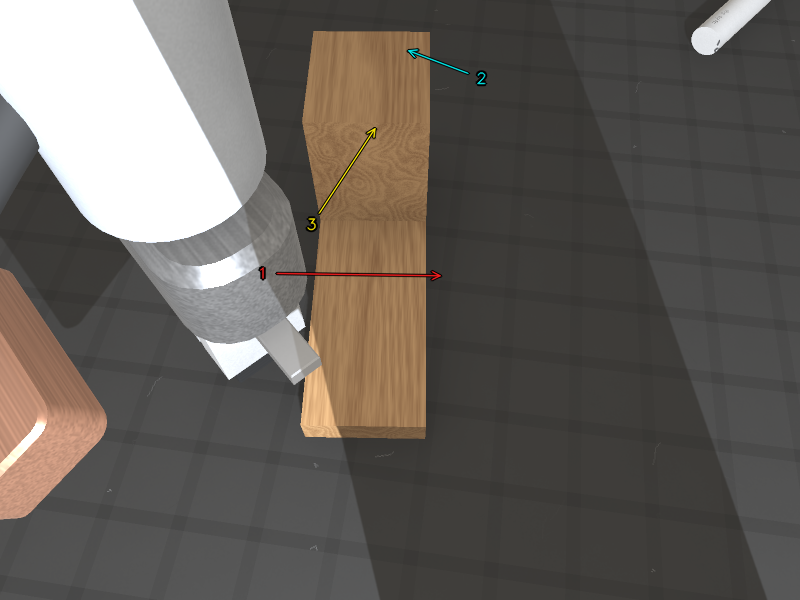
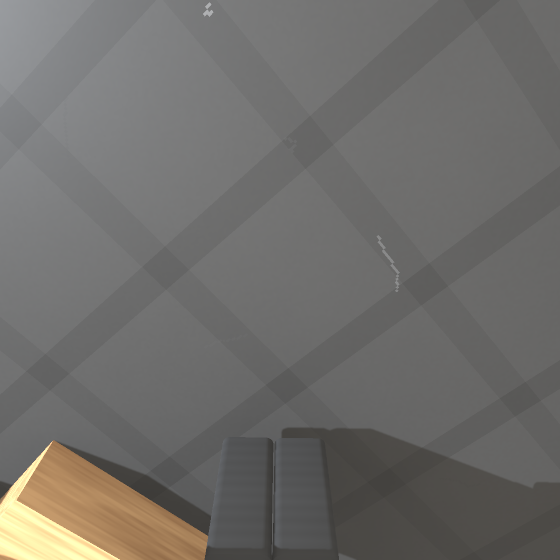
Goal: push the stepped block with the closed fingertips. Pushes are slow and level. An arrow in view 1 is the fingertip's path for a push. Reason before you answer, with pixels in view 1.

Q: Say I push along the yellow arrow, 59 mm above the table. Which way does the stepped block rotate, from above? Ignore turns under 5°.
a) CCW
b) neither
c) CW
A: Center of mass: (372, 188)
Path: (319, 213) to (374, 128)
The line of the push goes through the center of mass.
That leaves almost no lever to turn it.
Answer: b
